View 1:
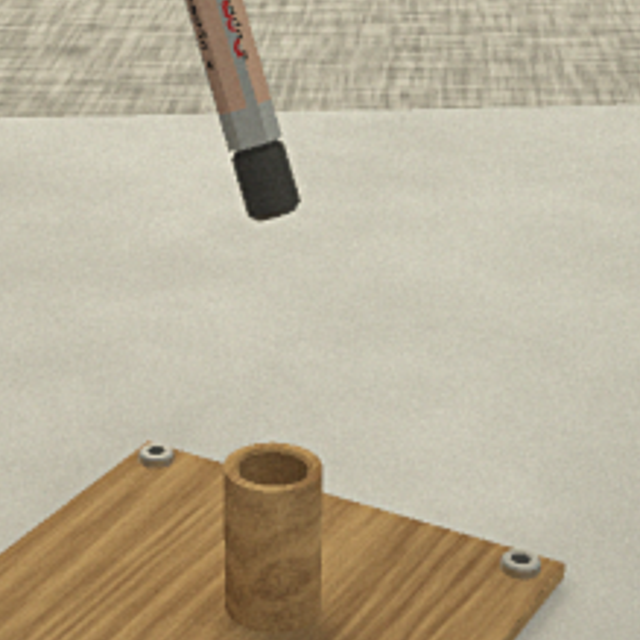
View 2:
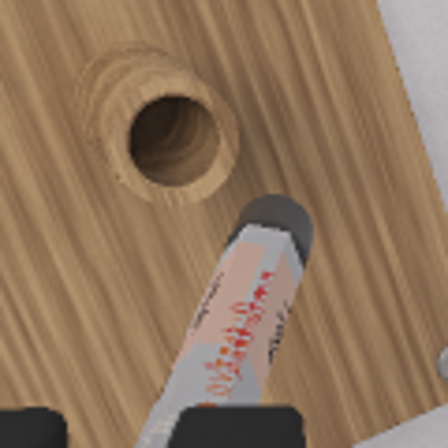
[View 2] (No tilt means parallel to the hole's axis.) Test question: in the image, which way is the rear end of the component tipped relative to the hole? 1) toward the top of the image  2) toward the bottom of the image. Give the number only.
2
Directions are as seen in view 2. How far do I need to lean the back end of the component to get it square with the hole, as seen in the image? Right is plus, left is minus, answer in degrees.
21.8°
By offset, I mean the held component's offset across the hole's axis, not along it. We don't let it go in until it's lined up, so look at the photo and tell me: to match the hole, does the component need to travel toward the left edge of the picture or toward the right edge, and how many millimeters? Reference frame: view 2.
Toward the left edge, 0.9 mm
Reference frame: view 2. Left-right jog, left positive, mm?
0.9 mm
